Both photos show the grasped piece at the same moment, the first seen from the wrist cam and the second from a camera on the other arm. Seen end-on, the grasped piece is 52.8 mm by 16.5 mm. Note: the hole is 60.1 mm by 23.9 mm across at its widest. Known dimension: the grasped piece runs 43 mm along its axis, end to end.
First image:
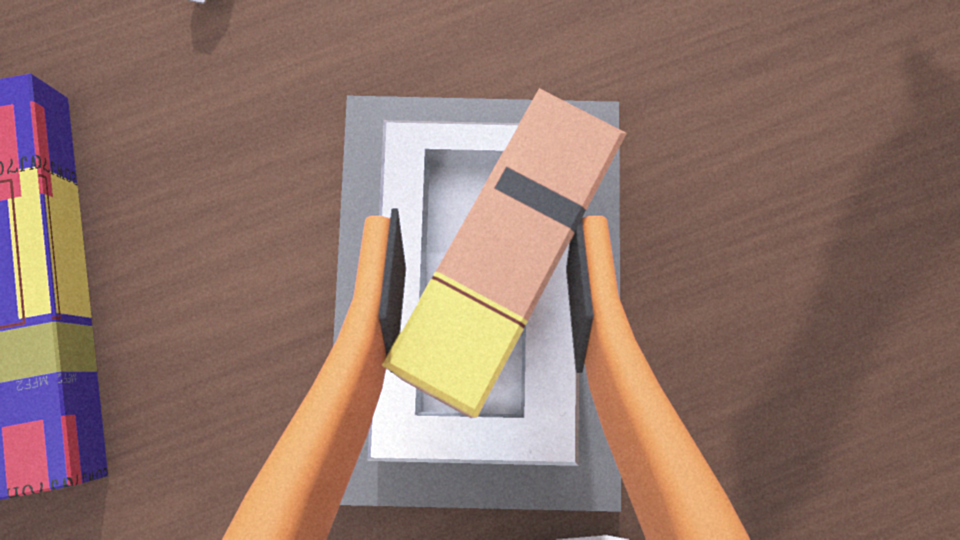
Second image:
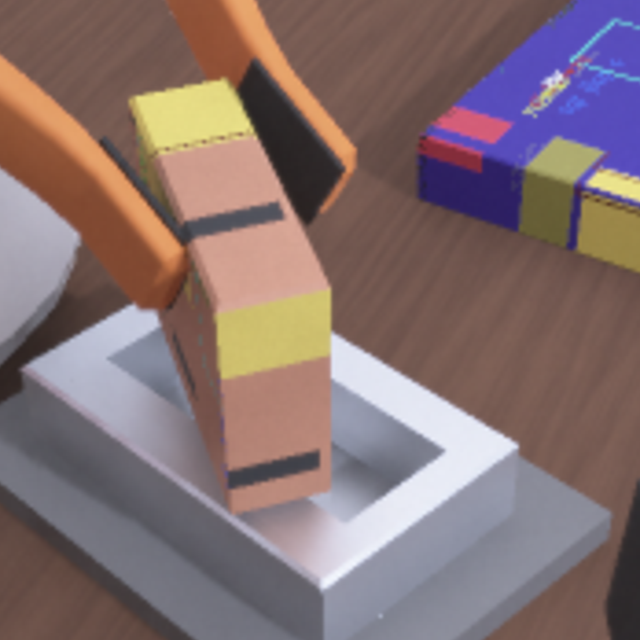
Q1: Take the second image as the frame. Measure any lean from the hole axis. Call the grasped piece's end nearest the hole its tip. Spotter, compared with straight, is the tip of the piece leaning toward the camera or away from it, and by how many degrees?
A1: Away from the camera, 4°
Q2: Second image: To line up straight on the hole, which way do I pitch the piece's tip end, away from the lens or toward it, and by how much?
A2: Toward the lens, 4°
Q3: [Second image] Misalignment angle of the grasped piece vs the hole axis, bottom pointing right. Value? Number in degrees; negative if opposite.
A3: -1
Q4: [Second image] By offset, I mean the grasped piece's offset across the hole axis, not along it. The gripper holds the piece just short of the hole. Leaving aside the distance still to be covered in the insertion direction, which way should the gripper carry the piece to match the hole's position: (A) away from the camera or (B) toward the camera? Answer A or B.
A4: A
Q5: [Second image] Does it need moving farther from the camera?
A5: Yes.
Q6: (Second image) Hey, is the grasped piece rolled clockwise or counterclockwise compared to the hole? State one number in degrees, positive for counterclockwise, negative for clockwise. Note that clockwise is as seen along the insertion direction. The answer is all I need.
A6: -27
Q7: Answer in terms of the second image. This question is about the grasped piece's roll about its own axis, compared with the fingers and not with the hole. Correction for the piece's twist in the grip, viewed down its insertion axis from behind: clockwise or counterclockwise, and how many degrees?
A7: Counterclockwise 28°
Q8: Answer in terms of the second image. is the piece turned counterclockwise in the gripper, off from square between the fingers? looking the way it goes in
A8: no
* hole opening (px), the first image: (473, 279)
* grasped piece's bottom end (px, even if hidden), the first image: (494, 291)
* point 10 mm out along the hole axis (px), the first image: (472, 273)
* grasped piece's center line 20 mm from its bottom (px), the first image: (500, 272)
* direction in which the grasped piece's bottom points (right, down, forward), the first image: [-0.04, 0.21, 0.98]
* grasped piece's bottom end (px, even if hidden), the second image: (236, 395)
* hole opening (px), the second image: (270, 402)
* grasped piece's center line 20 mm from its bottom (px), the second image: (230, 304)
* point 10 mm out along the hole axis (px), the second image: (267, 356)
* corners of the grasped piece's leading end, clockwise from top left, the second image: (159, 309), (238, 292), (323, 492), (235, 513)
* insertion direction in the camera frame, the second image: [0.04, 0.67, 0.74]
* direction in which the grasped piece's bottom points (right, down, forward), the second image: [0.03, 0.61, 0.79]
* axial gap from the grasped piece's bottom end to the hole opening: 2.8 mm
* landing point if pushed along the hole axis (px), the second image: (237, 408)
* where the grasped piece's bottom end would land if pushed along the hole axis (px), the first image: (494, 292)
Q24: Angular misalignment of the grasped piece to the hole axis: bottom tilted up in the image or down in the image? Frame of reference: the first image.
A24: down
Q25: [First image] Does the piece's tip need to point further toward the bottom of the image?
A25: No
